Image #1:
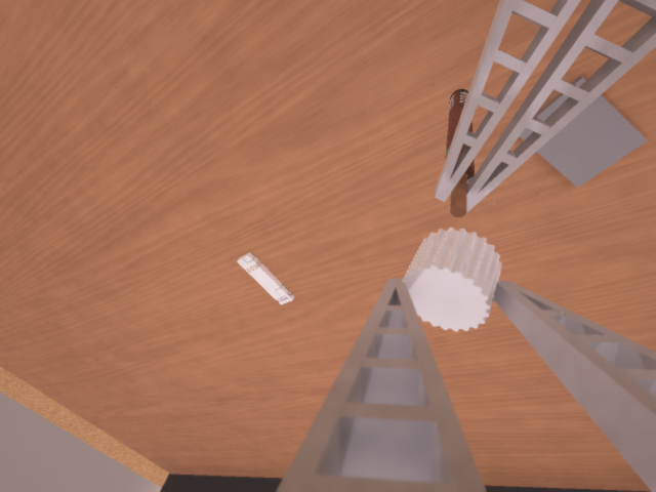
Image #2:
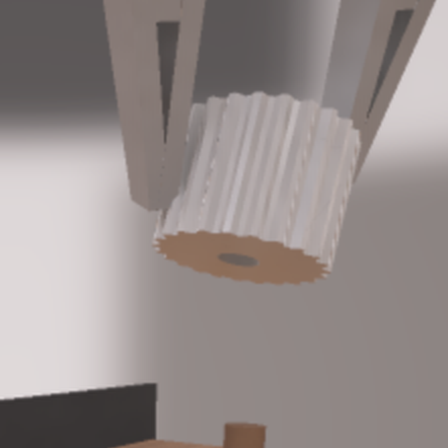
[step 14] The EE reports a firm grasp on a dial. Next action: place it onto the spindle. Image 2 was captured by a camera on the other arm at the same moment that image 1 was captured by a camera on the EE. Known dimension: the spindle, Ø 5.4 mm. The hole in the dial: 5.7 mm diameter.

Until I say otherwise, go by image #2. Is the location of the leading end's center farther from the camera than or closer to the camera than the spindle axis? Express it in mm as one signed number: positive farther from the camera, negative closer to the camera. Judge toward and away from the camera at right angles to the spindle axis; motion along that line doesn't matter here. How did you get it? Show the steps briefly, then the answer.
Image #2: leading end at [238, 259], spindle at [245, 425]
Image #1: leading end at [458, 260], spindle at [458, 210]
Let g be the gap along the axis, d the offset away from image #2's camera, and s the offset to the right in image #2
s ≈ -2.4 mm
In image #2 it looks 22.2 mm out along the axis: 0.99 g + 0.11 d = 22.2
In image #1 it looks 0.2 mm across the axis (right is positive): -0.7 d - 0.72 s = 0.2
Solving: g = 22.2 mm, d = 2.2 mm
=> 2.2

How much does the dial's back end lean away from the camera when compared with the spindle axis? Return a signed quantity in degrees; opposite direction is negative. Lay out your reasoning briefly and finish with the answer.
If it were straight, the dial would be seen about 96° from end-on
It's seen about 105° from end-on
Its back end leans 105 - 96 = 9° farther from the camera, so its leading end points closer to the camera
=> 9

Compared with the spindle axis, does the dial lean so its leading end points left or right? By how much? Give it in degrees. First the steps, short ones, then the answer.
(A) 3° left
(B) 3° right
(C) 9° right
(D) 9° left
Leading end at [238, 259]
10 mm back along its center line: [255, 187]
If it were straight, that would be at [243, 183]
The difference has a component of 12.1 px right
At about 7.77 px/mm, that's 12.1 / 7.77 = 1.6 mm
Its back end leans asin(1.6 / 10) = 9° that way, so its leading end points left
=> D

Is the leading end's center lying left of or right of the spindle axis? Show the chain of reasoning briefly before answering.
Leading end at [238, 259], spindle at [245, 425]
Gap along the axis ≈ 22.1 mm
Pushed straight on, it lands at [227, 422]
Its miss has a component of 18.1 px left
Scale that way ≈ 7.58 px/mm
Offset = 18.1 / 7.58 = 2.4 mm
=> left
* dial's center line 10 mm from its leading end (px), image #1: [449, 282]
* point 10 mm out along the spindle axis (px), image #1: [458, 227]
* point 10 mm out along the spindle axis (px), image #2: [250, 350]
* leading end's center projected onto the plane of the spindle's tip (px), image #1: [459, 218]
